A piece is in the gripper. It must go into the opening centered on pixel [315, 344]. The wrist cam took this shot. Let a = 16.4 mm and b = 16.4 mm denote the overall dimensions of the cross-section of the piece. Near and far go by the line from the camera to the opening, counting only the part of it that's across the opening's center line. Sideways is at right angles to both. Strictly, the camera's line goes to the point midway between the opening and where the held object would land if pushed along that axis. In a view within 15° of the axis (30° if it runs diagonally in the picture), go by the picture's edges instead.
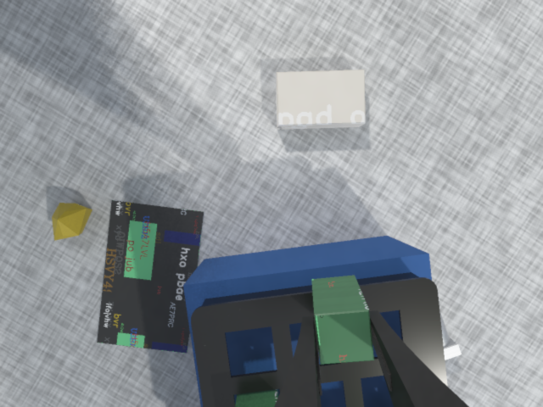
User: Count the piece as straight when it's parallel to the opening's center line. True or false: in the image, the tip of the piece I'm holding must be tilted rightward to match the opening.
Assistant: False
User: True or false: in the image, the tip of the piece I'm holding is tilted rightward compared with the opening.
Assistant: True
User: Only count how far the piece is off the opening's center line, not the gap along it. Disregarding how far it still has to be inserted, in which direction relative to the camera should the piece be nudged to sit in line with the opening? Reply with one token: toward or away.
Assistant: away
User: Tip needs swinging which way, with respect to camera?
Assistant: Away from the camera.
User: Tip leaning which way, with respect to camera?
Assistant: Toward the camera.
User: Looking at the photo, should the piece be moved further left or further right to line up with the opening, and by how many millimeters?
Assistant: Further left, 14.6 mm
